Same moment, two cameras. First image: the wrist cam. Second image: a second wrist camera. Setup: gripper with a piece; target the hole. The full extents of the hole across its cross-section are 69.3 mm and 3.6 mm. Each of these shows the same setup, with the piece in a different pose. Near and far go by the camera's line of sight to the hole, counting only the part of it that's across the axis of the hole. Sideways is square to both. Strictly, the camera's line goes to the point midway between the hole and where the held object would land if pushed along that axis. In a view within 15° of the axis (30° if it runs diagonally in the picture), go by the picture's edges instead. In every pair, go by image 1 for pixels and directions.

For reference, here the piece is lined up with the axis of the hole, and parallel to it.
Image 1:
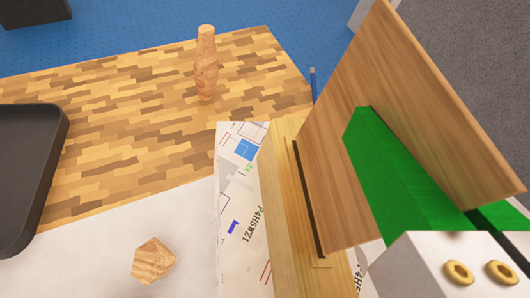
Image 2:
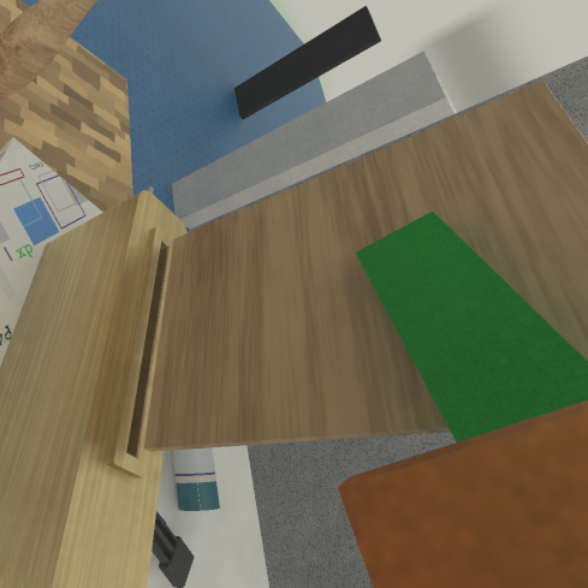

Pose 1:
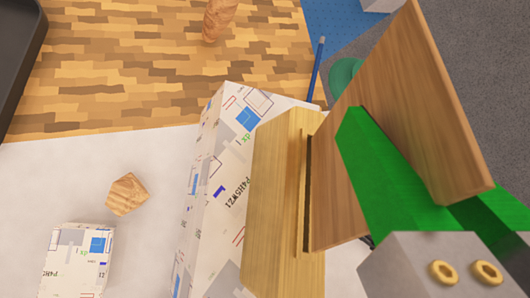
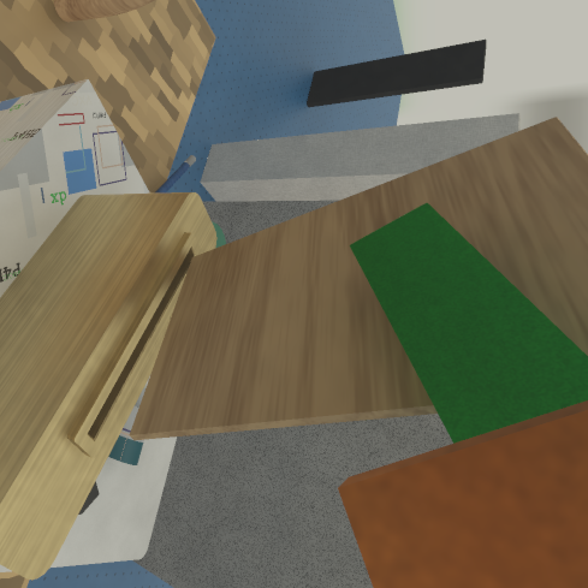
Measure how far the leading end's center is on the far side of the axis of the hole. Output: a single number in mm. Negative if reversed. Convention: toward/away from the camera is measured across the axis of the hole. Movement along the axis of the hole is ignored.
-2.6
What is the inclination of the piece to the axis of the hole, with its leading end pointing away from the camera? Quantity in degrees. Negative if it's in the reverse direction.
13
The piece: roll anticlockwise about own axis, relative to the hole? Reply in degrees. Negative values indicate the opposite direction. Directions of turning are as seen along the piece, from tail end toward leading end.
-6
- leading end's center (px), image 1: (313, 188)

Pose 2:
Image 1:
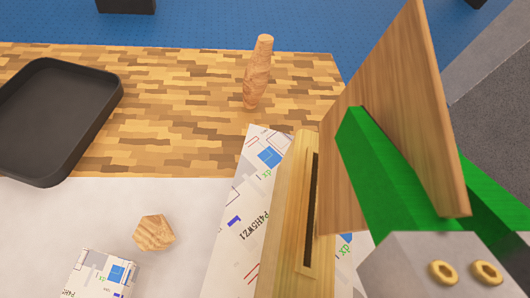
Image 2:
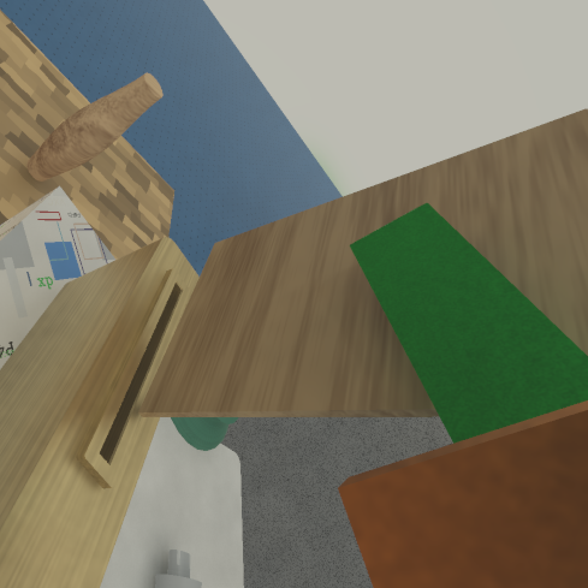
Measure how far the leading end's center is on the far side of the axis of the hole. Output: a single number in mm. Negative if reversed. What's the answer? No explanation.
12.7
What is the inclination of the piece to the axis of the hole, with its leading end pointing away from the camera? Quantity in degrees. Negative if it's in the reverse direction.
11
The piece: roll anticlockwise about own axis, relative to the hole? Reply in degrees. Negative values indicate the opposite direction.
6
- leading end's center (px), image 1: (319, 174)

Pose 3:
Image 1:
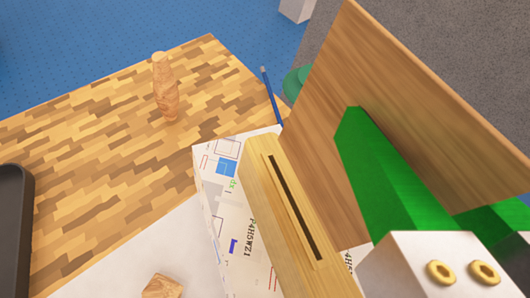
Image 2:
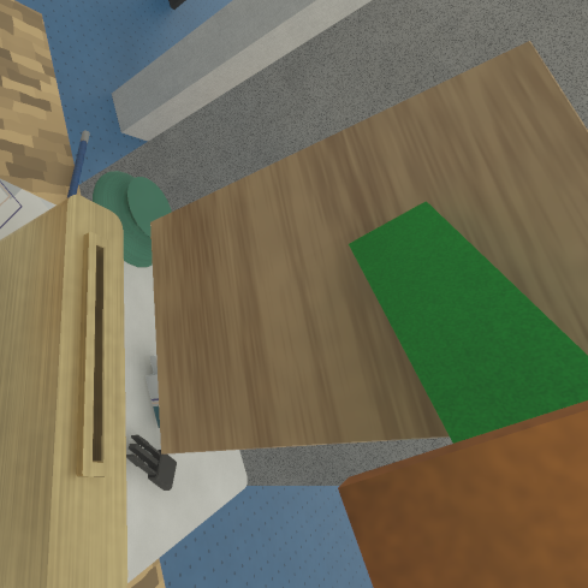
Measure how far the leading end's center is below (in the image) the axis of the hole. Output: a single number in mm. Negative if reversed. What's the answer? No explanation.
-0.1
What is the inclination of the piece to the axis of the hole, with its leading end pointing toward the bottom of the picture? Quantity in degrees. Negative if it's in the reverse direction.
0
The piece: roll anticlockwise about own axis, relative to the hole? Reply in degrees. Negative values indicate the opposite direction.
0
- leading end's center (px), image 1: (304, 188)
